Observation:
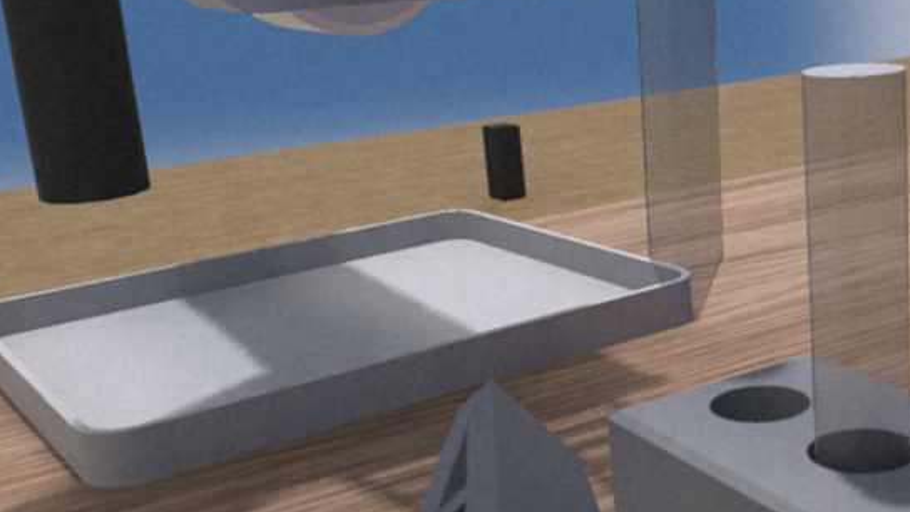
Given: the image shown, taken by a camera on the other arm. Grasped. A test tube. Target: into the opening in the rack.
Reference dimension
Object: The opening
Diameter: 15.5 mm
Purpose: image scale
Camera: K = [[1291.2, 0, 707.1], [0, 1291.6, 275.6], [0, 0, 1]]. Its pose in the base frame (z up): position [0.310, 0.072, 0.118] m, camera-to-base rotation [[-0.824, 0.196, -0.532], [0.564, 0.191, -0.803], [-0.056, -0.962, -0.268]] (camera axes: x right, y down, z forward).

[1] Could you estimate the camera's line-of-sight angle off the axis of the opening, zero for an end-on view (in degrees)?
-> 68.7
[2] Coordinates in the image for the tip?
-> (688, 320)
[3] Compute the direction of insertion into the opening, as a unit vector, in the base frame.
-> [0.00, 0.00, -1.00]
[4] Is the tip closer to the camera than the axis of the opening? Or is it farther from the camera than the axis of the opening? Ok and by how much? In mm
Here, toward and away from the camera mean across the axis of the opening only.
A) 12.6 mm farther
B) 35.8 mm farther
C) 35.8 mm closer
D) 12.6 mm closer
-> B
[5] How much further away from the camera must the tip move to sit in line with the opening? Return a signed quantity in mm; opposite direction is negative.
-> -35.8
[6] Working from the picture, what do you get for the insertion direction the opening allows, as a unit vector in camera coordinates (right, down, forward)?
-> [0.06, 0.96, 0.27]
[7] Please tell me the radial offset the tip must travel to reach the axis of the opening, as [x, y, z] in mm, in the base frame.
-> [10.9, 35.9, 0.0]
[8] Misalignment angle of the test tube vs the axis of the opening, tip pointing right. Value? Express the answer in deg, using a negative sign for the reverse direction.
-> -1.2
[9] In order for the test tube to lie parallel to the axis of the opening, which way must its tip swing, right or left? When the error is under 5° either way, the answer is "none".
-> none
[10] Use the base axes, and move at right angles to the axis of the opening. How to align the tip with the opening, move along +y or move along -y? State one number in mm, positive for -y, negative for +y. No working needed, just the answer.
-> -35.9
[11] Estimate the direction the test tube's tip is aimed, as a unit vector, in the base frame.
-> [0.02, -0.01, -1.00]
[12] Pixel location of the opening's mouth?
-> (760, 403)
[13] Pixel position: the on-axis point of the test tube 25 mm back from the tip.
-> (683, 182)
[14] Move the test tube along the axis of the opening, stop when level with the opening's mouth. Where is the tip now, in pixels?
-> (689, 334)
